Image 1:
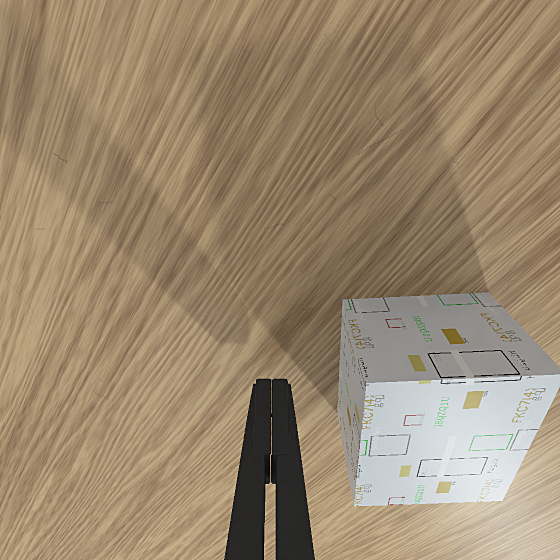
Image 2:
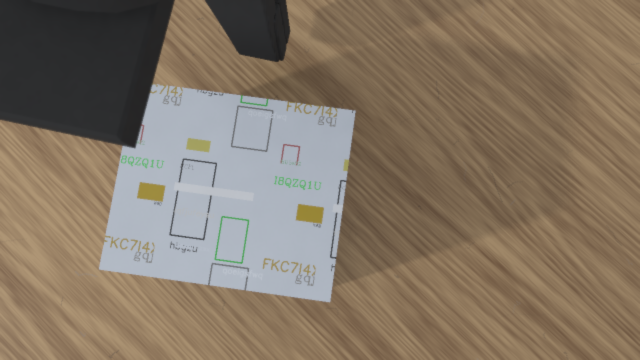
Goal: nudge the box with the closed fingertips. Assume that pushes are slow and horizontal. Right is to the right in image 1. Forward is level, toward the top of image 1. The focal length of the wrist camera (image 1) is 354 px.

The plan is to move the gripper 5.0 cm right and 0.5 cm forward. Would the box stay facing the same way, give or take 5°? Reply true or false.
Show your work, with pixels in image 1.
The push goes from (271, 393) to (387, 384).
In image 1, it goes mostly right.
The center of mass is at (421, 399). Projected to the push's height, it's at (414, 383).
The push's line passes through the center of mass.
Pushing right, through the center of mass, slides it with almost no turn.
Answer: true
